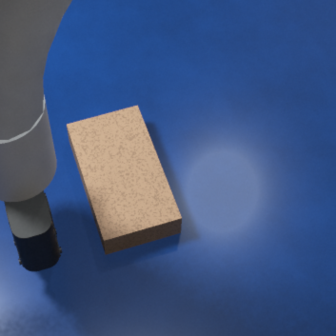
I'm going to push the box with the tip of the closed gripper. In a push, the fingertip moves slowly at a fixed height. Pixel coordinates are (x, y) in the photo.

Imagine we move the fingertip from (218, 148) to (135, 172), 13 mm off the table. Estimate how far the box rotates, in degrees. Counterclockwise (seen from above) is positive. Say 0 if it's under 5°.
0
